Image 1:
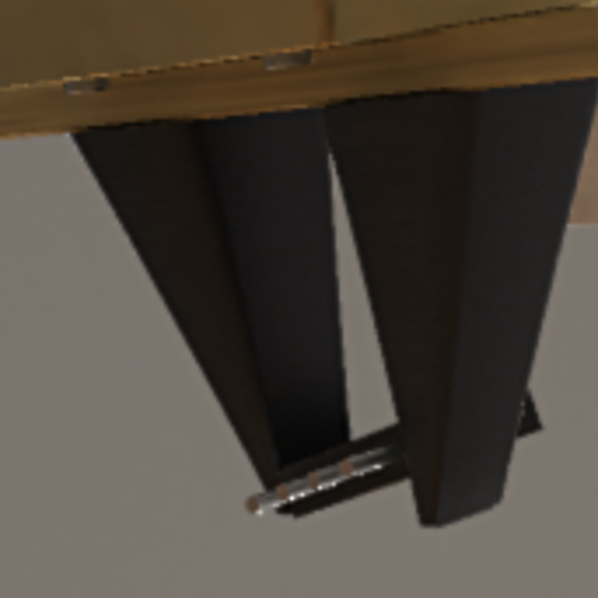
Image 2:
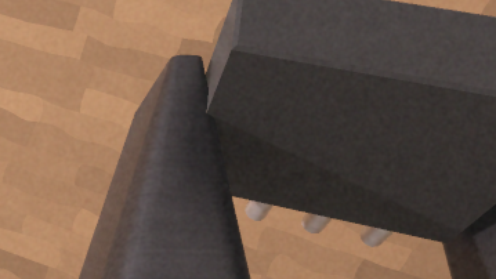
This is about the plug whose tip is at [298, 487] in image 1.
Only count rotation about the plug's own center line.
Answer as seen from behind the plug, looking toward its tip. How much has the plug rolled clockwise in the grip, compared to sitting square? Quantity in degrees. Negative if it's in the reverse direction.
16
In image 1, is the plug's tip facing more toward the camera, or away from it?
toward
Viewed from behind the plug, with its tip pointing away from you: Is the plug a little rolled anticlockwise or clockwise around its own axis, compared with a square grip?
clockwise
